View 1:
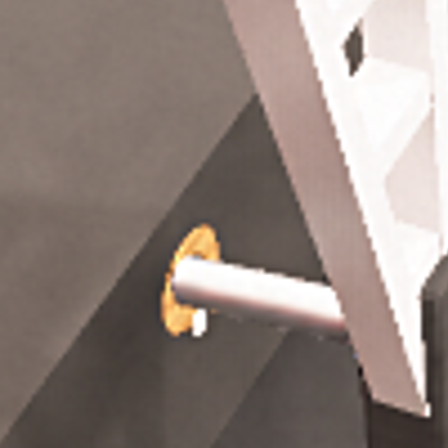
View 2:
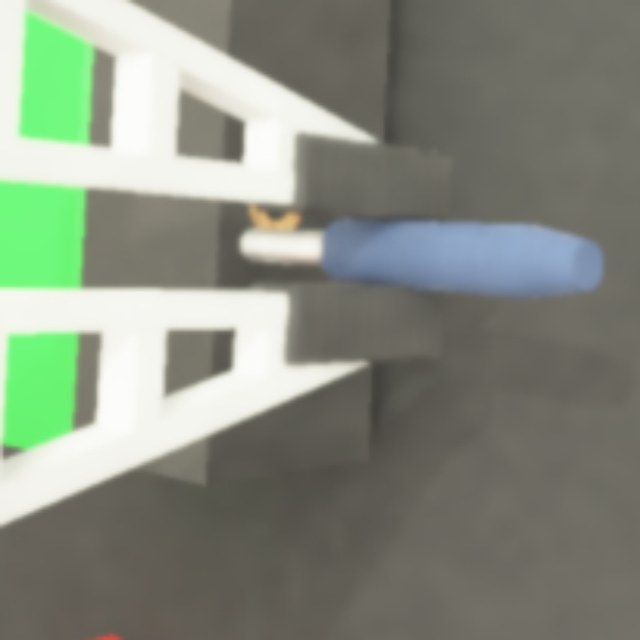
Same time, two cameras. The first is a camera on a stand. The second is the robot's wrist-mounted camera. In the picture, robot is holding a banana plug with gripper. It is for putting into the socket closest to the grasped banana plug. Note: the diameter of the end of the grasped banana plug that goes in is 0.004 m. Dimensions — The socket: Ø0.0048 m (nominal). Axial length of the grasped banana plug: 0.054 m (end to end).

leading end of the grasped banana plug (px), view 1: x=179, y=279
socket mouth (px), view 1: x=189, y=279
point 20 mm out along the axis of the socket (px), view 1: x=408, y=349
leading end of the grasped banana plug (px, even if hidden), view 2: x=252, y=244
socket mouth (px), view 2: x=276, y=203
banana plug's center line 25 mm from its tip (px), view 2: x=384, y=252
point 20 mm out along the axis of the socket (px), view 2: x=392, y=205
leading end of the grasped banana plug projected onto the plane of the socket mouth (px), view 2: x=237, y=243
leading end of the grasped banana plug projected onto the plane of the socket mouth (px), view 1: x=149, y=269

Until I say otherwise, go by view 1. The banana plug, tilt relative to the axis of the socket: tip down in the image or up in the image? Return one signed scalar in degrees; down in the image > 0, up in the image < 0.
4.3

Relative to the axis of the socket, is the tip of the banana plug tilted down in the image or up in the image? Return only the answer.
down

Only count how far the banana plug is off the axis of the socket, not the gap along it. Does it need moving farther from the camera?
Yes.

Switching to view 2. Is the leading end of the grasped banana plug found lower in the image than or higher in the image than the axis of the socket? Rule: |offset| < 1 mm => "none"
lower

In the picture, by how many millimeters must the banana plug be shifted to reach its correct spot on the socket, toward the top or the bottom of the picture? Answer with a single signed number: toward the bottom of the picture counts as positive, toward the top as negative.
-5.2 mm

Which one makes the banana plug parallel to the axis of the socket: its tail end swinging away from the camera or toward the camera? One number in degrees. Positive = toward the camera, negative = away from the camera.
-7.6

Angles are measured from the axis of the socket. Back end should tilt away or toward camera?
away
